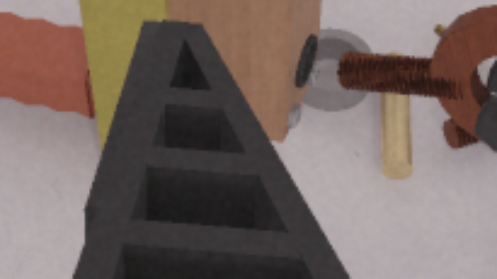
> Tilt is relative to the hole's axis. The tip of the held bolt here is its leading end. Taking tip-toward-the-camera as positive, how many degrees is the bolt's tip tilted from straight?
-18 degrees

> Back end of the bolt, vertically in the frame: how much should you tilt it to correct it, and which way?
10°, down

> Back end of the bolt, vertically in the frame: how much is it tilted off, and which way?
10°, up
